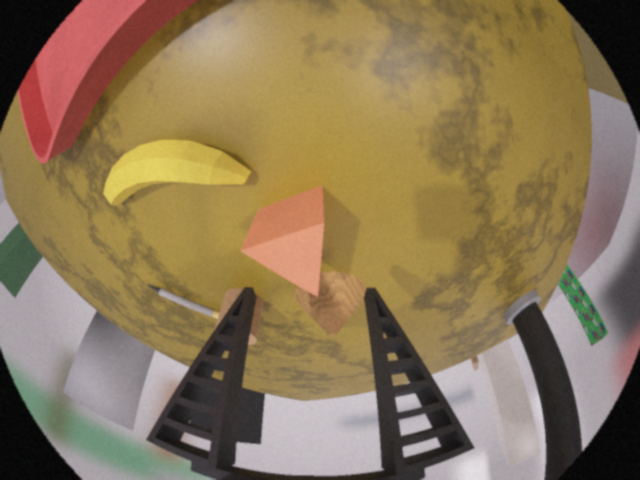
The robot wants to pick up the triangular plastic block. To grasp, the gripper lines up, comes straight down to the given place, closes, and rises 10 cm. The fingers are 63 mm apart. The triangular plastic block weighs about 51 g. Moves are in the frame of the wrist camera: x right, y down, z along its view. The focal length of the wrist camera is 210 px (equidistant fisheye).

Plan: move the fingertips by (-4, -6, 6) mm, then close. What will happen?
The fingers miss it, and close on air.

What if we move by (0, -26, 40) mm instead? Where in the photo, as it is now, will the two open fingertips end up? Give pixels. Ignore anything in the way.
(270, 246) and (354, 245)

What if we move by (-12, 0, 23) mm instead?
(248, 283) and (340, 284)

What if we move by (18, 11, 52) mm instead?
(296, 290) and (372, 289)

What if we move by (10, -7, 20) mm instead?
(278, 275) and (374, 274)

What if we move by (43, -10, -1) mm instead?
(330, 276) and (433, 272)

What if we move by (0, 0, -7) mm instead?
(251, 295) and (367, 296)

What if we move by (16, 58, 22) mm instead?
(291, 360) and (376, 357)

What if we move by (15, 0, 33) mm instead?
(288, 282) and (375, 281)
